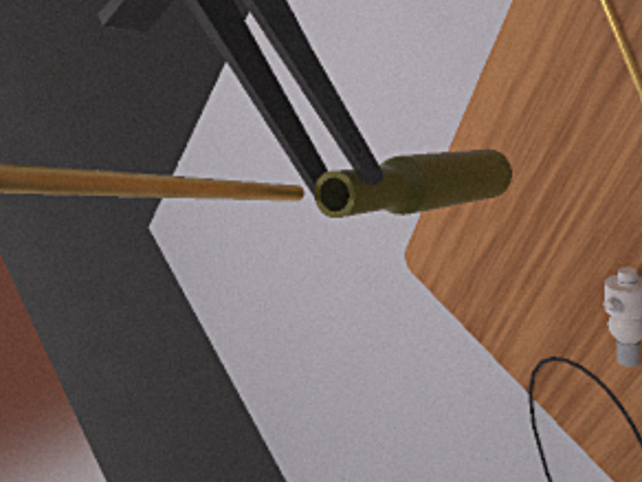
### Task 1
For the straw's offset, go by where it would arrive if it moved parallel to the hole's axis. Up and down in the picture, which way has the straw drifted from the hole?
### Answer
Up
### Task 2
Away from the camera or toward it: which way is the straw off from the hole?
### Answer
away
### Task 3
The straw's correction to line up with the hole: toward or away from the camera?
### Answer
Toward
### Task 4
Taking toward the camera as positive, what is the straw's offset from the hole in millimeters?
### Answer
-11.3 mm
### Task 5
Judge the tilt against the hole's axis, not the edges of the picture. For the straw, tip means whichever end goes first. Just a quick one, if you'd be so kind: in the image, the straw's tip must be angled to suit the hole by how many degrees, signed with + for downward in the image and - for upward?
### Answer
-3.6°
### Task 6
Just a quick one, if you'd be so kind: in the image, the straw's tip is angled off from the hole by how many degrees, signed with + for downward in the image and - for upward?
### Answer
+3.6°
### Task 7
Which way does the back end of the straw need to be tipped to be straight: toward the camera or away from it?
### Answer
The back end needs to be tipped away from the camera.
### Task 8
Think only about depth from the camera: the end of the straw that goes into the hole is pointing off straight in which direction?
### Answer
Away from the camera
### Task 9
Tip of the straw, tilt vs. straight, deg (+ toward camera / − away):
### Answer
-13.5°
